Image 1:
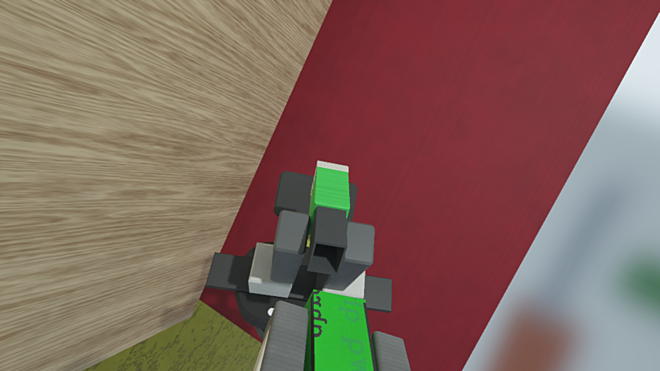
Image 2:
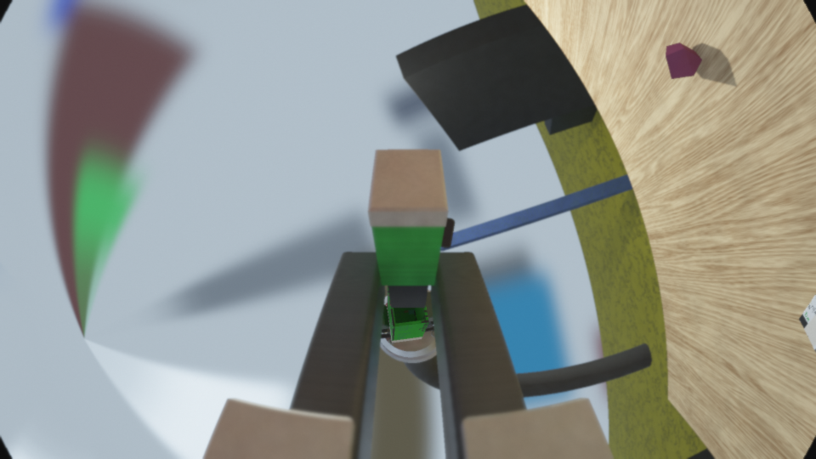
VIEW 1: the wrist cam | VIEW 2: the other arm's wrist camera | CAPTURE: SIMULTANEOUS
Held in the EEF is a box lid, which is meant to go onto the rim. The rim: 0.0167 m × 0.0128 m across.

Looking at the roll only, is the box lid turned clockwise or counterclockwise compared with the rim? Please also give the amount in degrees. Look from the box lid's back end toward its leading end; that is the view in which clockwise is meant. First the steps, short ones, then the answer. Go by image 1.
Across its leading end, its midline runs from [302, 309] to [352, 318]
Matched to the rim, that would run from [301, 312] to [353, 315]
So it's rolled about 9° clockwise
So: 9 degrees clockwise
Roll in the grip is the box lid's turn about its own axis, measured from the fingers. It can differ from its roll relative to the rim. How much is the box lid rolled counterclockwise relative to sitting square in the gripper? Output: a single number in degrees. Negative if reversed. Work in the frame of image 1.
-1
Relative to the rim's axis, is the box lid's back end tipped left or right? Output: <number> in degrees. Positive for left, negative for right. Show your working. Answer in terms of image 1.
Leading end at [327, 313]
10 mm back along its center line: [329, 343]
If it were straight, that would be at [327, 343]
The difference has a component of 2.3 px right
At about 3.36 px/mm, that's 2.3 / 3.36 = 0.7 mm
Its back end leans asin(0.7 / 10) = 4° that way, so its leading end points left
So: -4
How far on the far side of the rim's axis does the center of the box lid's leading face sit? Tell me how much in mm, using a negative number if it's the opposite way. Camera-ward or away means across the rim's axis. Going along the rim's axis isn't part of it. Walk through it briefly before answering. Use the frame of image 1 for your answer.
Image 1: leading end at [327, 313], rim at [326, 258]
Image 2: leading end at [407, 303], rim at [408, 287]
Let g be the gap along the axis, d the offset away from image 1's camera, and s the offset to the right in image 1
s ≈ 0.9 mm
In image 1 it looks 17.2 mm out along the axis: 0.72 g + 0.69 d = 17.2
In image 2 it looks 7.9 mm out along the axis: 0.42 g + 0.89 d - 0.17 s = 7.9
Solving: g = 27.8 mm, d = -4.1 mm
So: -4.1
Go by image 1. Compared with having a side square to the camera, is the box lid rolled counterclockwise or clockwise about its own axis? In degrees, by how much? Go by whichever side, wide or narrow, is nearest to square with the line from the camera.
23 degrees clockwise
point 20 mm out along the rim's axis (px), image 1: [325, 301]
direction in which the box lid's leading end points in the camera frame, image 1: [-0.06, -0.57, 0.82]
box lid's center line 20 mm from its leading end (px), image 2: [405, 317]
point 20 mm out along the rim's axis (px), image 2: [408, 306]
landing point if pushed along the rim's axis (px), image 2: [407, 278]
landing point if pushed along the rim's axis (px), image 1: [329, 251]
